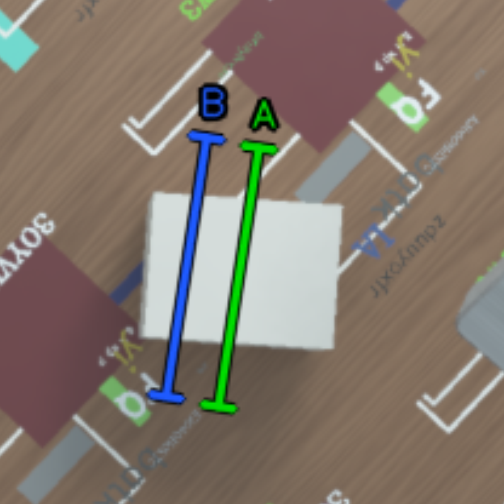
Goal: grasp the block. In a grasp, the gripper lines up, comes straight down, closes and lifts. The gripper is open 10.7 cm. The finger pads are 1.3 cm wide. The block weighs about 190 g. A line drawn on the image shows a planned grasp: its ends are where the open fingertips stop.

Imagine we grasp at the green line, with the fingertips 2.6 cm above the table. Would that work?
Yes
